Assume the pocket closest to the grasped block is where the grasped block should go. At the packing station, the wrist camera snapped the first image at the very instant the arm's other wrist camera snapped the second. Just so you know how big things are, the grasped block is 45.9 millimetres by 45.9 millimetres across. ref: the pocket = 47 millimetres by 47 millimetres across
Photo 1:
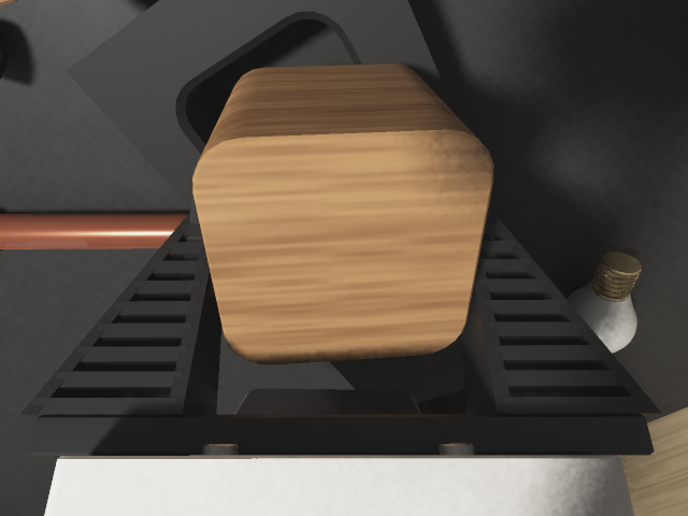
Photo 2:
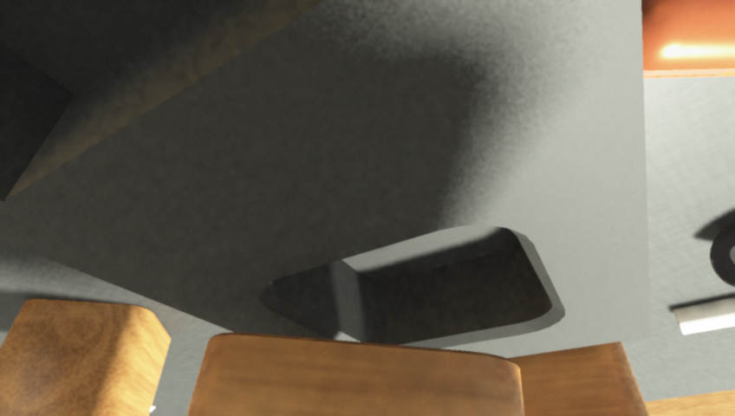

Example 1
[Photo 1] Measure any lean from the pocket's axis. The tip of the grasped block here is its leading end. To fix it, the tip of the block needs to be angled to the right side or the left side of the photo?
It needs to be angled to the right side.

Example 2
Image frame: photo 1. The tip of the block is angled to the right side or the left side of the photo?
It is angled to the left side.

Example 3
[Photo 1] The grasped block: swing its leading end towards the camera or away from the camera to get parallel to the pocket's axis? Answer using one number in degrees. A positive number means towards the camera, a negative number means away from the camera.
5

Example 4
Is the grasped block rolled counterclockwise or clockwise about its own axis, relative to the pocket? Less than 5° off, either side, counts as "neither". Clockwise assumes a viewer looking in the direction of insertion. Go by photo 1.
Clockwise

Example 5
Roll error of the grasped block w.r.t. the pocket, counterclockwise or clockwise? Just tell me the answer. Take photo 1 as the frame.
Clockwise
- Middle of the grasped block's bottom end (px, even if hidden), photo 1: [331, 160]
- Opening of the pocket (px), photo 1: [292, 137]
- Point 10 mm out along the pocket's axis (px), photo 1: [289, 153]
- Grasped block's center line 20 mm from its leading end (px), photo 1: [336, 196]
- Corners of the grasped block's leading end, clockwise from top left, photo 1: [228, 70], [426, 64], [412, 232], [253, 240]
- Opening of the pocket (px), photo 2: [418, 310]
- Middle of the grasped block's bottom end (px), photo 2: [363, 372]
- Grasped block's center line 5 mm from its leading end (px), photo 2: [361, 402]
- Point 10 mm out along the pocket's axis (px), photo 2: [422, 362]
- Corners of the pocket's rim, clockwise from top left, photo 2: [248, 293], [504, 219], [561, 324], [374, 357]
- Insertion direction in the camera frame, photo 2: [0.00, -0.81, 0.59]
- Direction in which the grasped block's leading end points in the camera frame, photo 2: [0.09, -0.85, 0.53]
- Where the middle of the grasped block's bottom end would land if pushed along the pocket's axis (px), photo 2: [364, 308]
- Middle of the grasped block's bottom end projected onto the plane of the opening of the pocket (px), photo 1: [332, 141]

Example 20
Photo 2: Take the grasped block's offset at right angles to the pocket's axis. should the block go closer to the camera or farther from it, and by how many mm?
farther from the camera, 1.7 mm

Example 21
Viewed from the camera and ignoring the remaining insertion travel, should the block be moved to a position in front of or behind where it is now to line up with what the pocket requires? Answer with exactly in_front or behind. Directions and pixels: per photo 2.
behind

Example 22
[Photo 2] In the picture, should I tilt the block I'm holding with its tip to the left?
Yes

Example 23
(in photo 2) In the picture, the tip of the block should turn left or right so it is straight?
left
